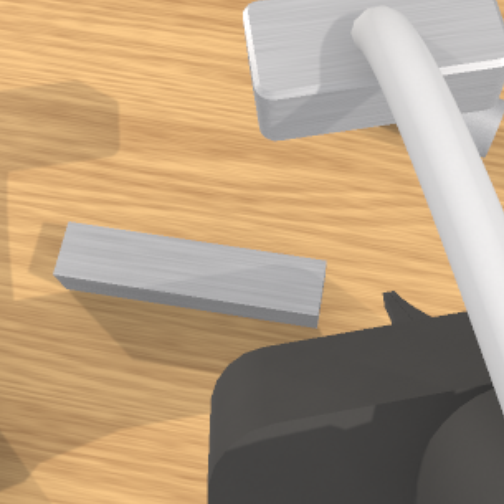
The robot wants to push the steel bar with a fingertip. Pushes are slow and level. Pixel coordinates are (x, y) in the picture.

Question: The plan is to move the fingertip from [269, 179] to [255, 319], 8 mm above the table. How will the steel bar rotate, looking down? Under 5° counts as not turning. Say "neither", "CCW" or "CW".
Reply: CW
